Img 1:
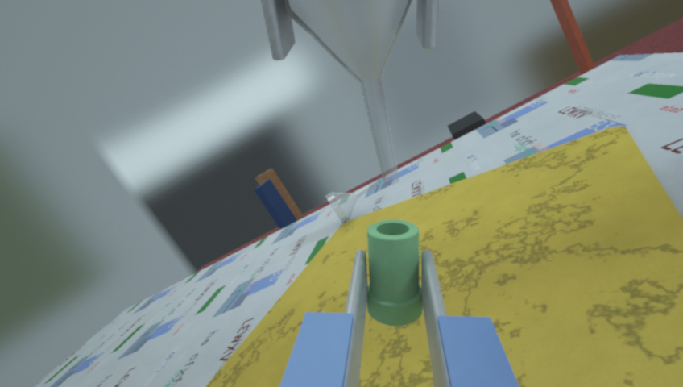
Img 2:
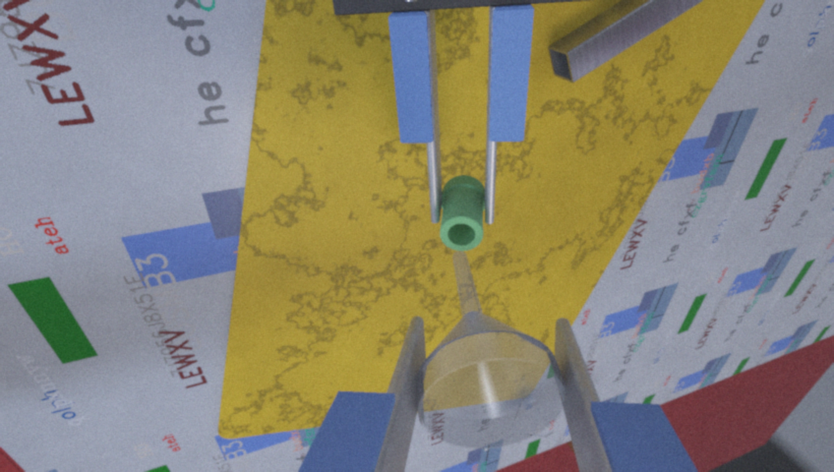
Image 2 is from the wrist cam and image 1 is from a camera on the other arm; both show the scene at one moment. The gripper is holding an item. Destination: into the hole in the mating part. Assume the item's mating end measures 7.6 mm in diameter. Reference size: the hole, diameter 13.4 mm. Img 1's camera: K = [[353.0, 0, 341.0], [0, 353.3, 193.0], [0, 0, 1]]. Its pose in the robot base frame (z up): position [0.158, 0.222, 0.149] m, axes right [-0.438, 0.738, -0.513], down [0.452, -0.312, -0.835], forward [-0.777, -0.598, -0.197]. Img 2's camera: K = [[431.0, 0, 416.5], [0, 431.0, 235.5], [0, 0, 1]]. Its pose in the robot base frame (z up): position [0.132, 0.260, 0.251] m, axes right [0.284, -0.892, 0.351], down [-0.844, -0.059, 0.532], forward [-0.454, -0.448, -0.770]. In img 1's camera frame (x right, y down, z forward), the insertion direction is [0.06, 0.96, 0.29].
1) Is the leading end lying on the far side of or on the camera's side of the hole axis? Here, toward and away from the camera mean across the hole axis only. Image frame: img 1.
Camera's side
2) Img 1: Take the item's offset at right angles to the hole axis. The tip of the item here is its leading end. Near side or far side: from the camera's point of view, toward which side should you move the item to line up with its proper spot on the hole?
Far side
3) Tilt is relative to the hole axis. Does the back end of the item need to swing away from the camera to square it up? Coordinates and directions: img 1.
Yes
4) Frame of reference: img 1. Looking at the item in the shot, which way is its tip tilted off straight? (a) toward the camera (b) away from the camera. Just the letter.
b
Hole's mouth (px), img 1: [392, 228]
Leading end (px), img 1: [391, 182]
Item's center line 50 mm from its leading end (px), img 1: [363, 43]
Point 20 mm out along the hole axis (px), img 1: [391, 181]
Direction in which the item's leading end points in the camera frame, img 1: [0.24, 0.93, 0.29]
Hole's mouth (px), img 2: [461, 234]
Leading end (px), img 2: [459, 256]
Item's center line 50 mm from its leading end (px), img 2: [478, 343]
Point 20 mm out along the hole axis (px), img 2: [459, 261]
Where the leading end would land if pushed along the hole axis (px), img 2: [461, 228]
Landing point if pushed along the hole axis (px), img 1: [392, 232]
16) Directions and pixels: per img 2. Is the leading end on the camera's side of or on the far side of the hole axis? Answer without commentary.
Camera's side
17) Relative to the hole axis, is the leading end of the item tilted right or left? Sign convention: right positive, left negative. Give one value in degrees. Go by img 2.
-10
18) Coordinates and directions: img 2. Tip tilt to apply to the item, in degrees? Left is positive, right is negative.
-10°
